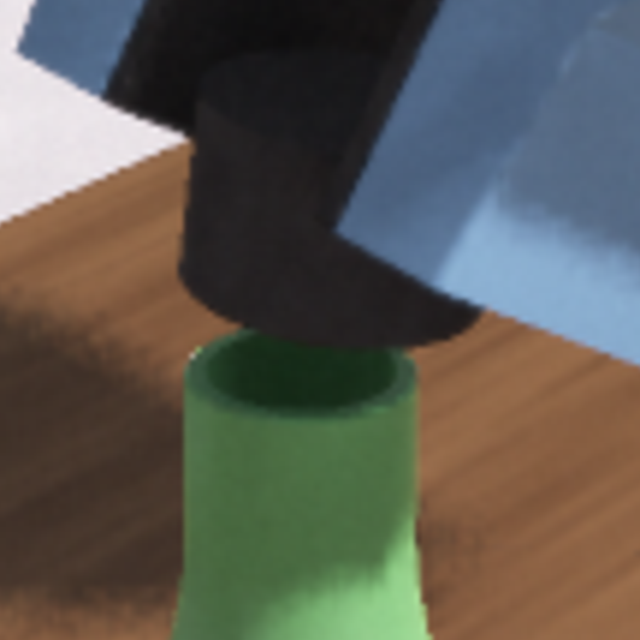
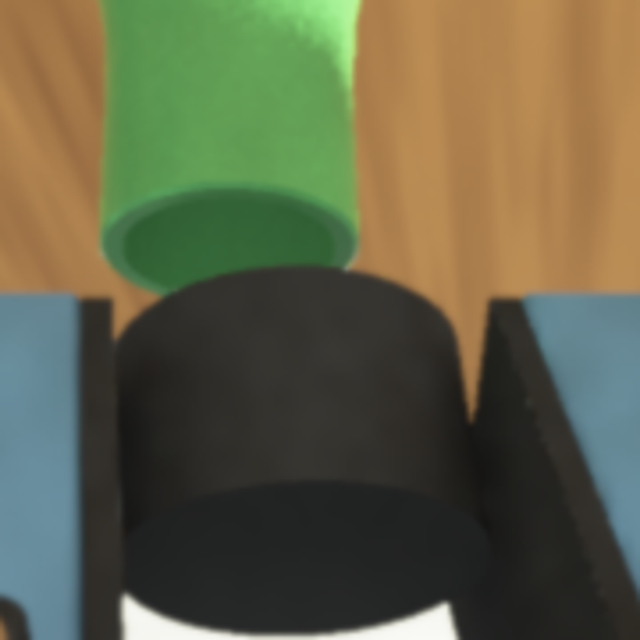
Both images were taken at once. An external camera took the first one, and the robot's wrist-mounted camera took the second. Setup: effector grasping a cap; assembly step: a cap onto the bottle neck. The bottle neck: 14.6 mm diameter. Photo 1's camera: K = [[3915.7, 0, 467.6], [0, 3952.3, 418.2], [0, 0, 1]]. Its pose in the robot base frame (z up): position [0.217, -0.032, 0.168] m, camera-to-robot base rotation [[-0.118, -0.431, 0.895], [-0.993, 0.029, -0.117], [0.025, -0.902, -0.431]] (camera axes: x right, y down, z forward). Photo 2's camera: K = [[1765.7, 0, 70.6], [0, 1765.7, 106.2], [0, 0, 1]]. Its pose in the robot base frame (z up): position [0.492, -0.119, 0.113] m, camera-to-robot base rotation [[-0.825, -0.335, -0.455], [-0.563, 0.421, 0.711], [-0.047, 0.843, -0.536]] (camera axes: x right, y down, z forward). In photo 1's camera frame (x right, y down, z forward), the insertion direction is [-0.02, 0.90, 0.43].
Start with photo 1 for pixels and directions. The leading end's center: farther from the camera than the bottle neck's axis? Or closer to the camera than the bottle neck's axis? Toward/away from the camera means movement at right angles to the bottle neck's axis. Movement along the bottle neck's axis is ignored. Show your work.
Photo 1: leading end at (331, 290), bottle neck at (301, 369)
Photo 2: leading end at (282, 357), bottle neck at (228, 250)
Let g be the gap along the axis, d the offset away from photo 1's camera, and s the offset to the right in photo 1
s ≈ 1.8 mm
In photo 1 it looks 4.8 mm out along the axis: 0.91 g + 0.42 d = 4.8
In photo 2 it looks 5.8 mm out along the axis: 0.88 g - 0.32 d - 0.34 s = 5.8
Solving: g = 6.4 mm, d = -2.4 mm
So: Closer
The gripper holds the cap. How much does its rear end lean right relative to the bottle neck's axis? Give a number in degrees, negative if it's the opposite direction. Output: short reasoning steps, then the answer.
Leading end at (331, 290)
10 mm back along its center line: (351, 134)
If it were straight, that would be at (333, 135)
The difference has a component of 18.5 px right
At about 16.73 px/mm, that's 18.5 / 16.73 = 1.1 mm
Its rear end leans asin(1.1 / 10) = 6° that way, so its leading end points left
So: +6
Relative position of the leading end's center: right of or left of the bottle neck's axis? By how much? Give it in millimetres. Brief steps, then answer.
Leading end at (331, 290), bottle neck at (301, 369)
Gap along the axis ≈ 6.4 mm
Pushed straight on, it lands at (330, 385)
Its miss has a component of 28.9 px right
Scale that way ≈ 16.19 px/mm
Offset = 28.9 / 16.19 = 1.8 mm
So: 1.8 mm right
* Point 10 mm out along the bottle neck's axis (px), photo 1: (302, 219)
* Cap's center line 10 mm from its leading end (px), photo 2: (297, 529)
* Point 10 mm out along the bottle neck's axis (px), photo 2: (228, 417)
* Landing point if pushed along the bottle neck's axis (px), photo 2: (280, 253)
